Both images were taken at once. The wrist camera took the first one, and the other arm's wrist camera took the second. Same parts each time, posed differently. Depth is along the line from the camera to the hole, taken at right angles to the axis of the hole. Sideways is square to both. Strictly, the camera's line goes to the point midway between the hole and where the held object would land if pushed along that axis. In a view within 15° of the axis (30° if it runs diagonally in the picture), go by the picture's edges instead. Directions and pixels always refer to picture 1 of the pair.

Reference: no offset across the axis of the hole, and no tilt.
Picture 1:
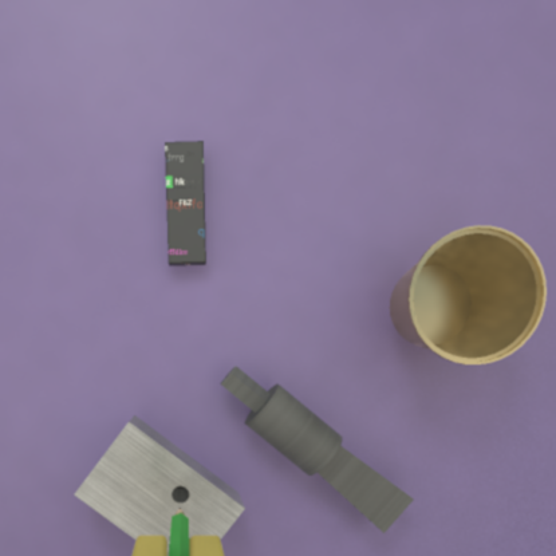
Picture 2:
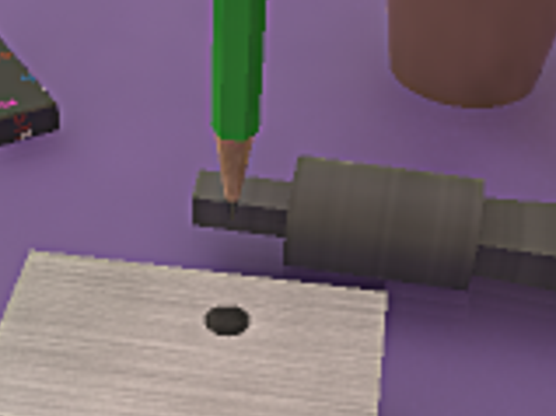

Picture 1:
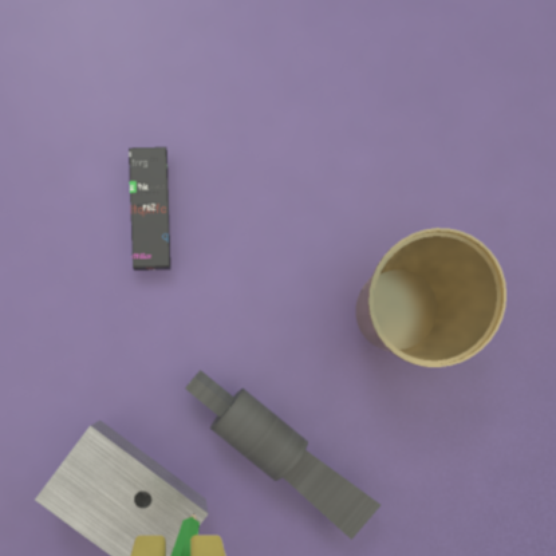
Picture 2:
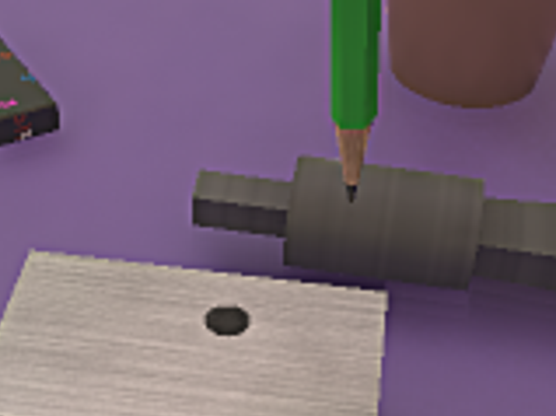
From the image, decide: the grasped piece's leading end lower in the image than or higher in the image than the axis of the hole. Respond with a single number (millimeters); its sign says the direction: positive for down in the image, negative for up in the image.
+1.3

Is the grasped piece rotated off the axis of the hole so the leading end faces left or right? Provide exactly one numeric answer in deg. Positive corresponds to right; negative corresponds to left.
+5

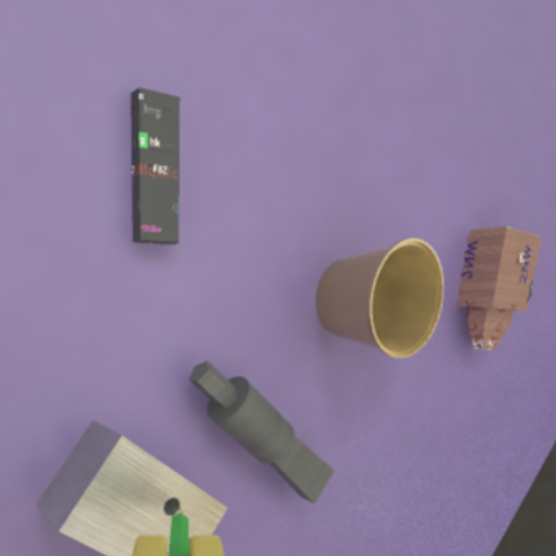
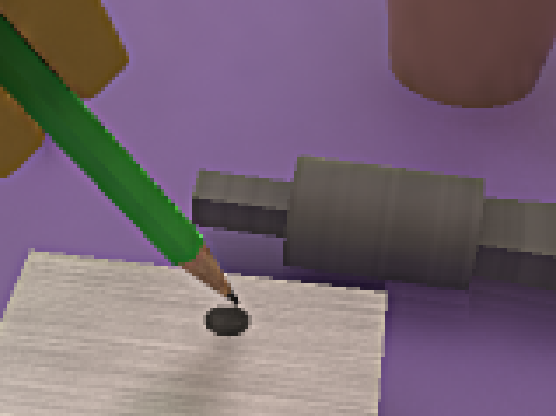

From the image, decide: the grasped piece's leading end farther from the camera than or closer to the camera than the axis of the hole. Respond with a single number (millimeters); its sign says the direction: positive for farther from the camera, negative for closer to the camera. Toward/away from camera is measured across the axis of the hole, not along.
+1.4
